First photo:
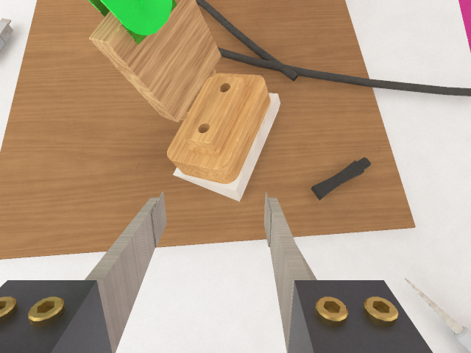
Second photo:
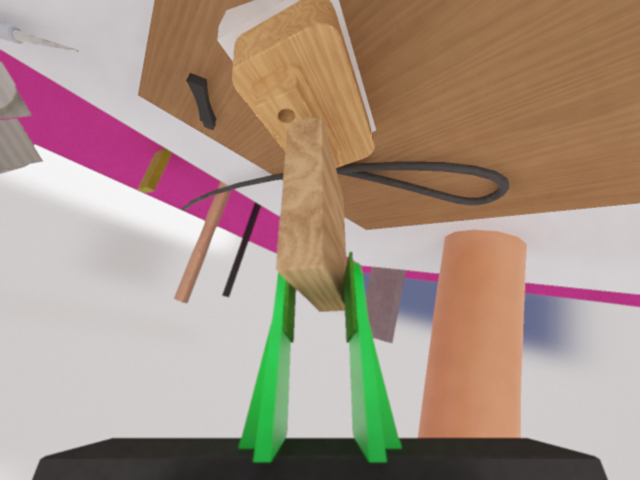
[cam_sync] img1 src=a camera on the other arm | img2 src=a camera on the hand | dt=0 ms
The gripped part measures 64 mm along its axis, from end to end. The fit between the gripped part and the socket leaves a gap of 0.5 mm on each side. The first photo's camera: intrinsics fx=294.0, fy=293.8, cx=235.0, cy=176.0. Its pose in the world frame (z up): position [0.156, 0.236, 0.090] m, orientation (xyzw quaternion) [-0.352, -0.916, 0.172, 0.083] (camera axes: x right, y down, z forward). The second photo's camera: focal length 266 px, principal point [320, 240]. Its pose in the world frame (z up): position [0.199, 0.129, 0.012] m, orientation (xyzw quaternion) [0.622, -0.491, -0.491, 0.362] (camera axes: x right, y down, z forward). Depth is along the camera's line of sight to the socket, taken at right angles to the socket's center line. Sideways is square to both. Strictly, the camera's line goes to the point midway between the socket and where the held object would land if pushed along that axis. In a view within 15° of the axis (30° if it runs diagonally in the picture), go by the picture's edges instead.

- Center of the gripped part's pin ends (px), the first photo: [197, 94]
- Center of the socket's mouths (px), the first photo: [214, 107]
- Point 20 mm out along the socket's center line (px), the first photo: [201, 82]
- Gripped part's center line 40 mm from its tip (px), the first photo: [162, 42]
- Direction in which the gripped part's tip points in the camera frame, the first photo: [0.30, 0.38, 0.87]
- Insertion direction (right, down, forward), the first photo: [0.31, 0.48, 0.82]
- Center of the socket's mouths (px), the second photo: [303, 141]
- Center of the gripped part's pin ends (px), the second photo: [320, 153]
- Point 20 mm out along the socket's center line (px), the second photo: [306, 177]
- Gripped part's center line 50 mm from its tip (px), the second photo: [320, 256]
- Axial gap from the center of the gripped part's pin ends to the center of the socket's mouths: 9.8 mm
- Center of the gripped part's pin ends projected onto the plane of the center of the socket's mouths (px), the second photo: [318, 136]
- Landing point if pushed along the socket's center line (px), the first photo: [204, 105]
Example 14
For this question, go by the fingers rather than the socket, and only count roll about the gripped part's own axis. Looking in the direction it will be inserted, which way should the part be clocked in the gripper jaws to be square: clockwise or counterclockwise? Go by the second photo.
Clockwise
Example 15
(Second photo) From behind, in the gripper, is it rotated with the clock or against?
against
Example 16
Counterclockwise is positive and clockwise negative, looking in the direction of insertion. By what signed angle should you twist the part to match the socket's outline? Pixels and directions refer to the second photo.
+9.3°
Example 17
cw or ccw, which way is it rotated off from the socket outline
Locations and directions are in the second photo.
cw
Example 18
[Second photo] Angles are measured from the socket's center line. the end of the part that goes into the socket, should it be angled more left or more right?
left
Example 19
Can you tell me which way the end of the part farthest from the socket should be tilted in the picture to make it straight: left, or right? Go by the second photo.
Right
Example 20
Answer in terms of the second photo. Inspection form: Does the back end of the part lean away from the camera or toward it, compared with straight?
The back end leans 4.6° toward the camera.
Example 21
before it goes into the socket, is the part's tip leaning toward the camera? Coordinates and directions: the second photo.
no
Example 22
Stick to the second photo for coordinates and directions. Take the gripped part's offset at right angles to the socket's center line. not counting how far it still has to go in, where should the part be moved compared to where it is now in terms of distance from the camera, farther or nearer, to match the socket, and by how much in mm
farther, 2.4 mm
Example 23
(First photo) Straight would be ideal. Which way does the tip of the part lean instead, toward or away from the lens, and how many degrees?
Away from the lens, 6.4°
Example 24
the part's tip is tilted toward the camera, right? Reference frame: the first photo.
no
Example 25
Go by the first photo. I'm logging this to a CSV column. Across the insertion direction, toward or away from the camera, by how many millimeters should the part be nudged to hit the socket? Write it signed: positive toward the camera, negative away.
5.6
